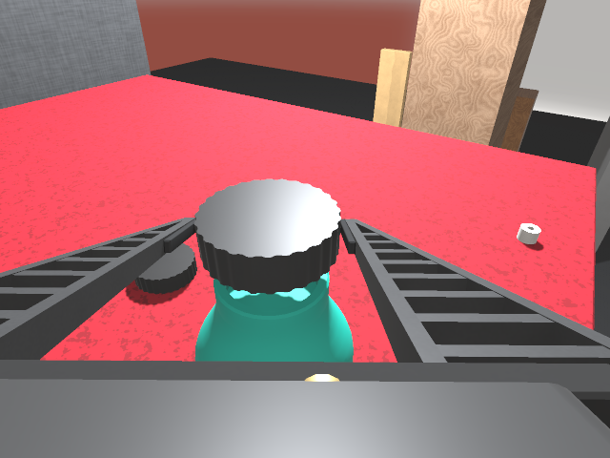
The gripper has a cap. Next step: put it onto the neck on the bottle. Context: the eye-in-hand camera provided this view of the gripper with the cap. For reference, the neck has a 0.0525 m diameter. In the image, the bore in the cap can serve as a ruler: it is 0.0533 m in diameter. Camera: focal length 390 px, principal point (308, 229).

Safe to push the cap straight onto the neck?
Yes. It's lined up and straight, so slide it straight on.

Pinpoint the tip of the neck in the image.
(272, 274)

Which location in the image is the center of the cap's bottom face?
(270, 246)

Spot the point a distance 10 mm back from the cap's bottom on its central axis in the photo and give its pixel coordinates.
(269, 227)

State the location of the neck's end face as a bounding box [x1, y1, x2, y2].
[216, 242, 326, 315]

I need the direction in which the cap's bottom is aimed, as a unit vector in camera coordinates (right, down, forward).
[-0.01, 0.82, 0.57]

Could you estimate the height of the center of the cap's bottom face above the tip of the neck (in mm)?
16.0

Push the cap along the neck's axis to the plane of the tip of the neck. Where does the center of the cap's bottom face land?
(271, 274)
